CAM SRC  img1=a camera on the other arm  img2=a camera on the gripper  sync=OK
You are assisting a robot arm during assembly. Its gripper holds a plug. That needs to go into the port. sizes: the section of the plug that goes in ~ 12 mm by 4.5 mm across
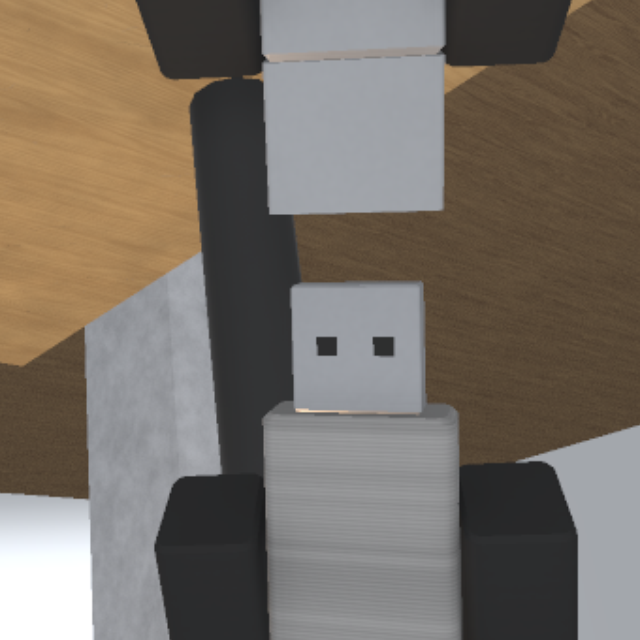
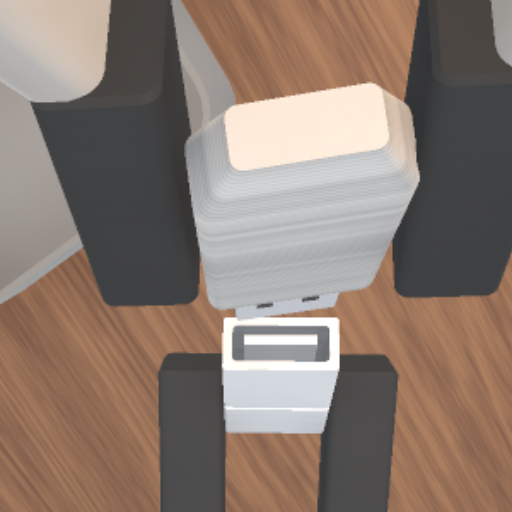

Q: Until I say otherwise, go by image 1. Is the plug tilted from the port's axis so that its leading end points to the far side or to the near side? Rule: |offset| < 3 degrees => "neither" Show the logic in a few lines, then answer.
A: Leading end at (357, 283)
30 mm back along its center line: (364, 594)
If it were straight, that would be at (362, 560)
The difference has a component of 40.5 px to the near side
At about 5.81 px/mm, that's 40.5 / 5.81 = 7.0 mm
Its back end leans asin(7.0 / 30) = 13° that way, so its leading end points to the far side
Answer: far side
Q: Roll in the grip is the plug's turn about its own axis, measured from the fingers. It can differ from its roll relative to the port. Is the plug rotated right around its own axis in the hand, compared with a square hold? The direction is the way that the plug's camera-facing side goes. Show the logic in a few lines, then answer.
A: Across its leading end, its midline runs from (295, 283) to (421, 282)
Square in the fingers, that would run from (293, 284) to (421, 281)
So it's rolled about 8° left
Answer: no
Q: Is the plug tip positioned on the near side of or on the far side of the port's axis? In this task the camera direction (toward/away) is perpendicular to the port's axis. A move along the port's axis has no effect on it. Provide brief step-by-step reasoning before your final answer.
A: Image 1: leading end at (357, 283), port at (355, 202)
Image 2: leading end at (283, 296), port at (280, 343)
Let g be the gap along the axis, d the offset away from image 1's camera, and s the offset to the right in image 1
s ≈ 0.1 mm
In image 1 it looks 7.6 mm out along the axis: 0.97 g - 0.22 d = 7.6
In image 2 it looks 5.7 mm out along the axis: 0.44 g + 0.9 d - 0.07 s = 5.7
Solving: g = 8.3 mm, d = 2.3 mm
Answer: far side
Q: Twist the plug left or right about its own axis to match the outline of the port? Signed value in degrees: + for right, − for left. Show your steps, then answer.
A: Across its leading end, its midline runs from (295, 283) to (421, 282)
Matched to the port, that would run from (293, 284) to (421, 281)
So it's rolled about 9° left
Answer: +9
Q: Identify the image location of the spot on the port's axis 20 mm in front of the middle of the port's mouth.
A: (358, 407)
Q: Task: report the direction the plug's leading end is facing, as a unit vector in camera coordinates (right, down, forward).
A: [-0.03, -1.00, -0.06]
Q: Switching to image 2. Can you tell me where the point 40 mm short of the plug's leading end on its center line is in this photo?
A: (301, 157)
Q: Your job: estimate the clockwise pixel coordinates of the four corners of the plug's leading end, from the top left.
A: (231, 285), (330, 270), (335, 306), (236, 321)
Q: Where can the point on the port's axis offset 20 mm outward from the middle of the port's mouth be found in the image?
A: (288, 262)
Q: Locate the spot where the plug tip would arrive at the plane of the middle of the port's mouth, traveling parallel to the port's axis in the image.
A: (280, 327)
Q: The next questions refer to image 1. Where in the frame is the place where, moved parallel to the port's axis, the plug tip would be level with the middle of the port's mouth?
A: (355, 197)
